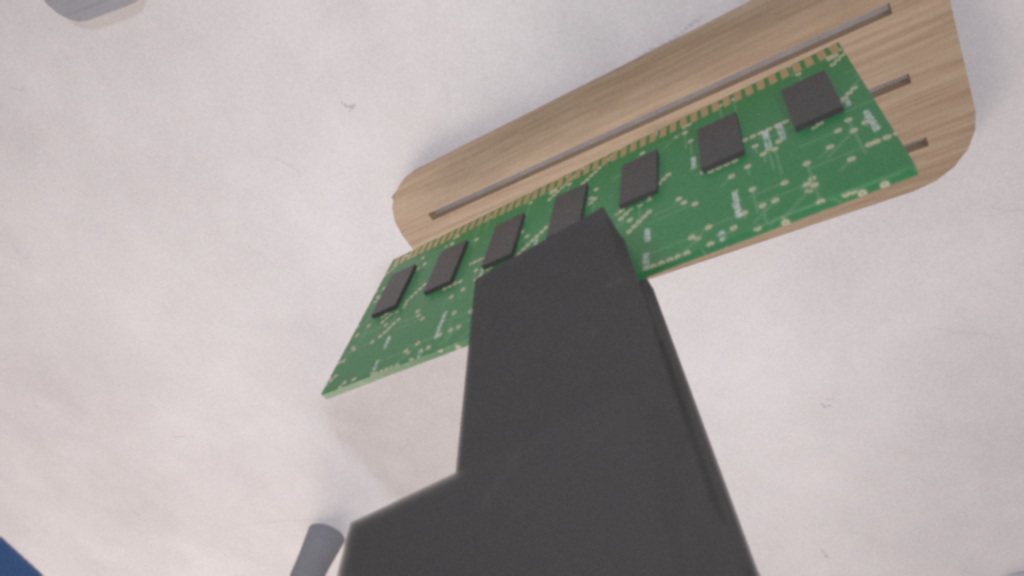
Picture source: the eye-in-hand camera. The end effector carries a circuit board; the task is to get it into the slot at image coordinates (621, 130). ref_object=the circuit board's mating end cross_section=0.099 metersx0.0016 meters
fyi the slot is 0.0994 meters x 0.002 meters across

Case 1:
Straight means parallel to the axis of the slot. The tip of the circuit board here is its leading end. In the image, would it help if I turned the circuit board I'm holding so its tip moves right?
Yes

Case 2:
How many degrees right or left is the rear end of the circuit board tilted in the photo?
1.9° right.

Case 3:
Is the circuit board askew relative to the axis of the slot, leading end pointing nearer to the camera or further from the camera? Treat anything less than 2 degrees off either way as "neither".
neither

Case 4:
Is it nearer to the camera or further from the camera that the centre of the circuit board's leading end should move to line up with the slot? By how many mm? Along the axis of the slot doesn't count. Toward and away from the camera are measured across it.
6.6 mm nearer

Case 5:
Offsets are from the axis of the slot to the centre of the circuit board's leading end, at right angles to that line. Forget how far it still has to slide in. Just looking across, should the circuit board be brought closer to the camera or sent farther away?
closer

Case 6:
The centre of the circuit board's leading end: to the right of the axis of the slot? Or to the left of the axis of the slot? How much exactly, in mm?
6.4 mm left

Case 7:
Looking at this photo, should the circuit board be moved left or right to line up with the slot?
It should be moved right.

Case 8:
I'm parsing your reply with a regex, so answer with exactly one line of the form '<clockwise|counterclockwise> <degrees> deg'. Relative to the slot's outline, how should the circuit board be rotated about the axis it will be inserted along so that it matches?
clockwise 2.2 deg

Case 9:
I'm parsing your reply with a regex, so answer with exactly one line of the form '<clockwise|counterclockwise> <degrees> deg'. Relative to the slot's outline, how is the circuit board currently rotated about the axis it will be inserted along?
counterclockwise 2.2 deg
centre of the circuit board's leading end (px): (578, 172)
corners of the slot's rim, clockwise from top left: (435, 210), (874, 9), (878, 20), (440, 217)
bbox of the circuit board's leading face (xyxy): [401, 49, 824, 260]
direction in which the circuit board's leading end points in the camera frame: [0.18, -0.62, 0.77]
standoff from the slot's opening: 9.0 mm
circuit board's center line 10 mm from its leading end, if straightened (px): (572, 196)
